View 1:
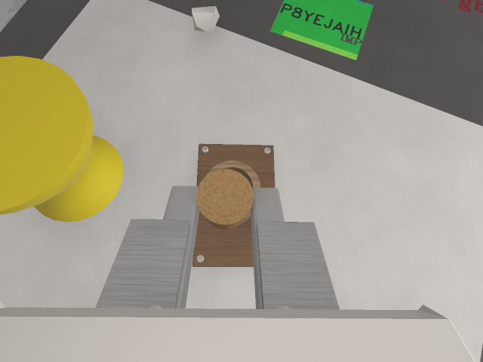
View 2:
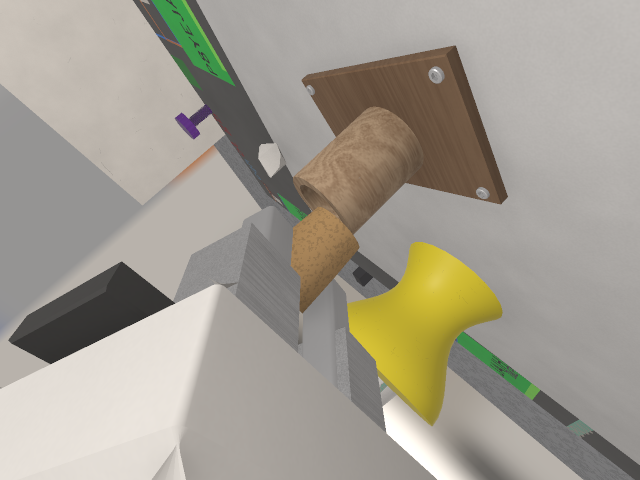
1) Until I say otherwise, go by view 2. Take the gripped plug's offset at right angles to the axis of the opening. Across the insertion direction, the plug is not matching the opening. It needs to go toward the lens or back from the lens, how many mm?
Back from the lens, 11.1 mm.
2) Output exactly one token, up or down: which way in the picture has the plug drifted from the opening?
down
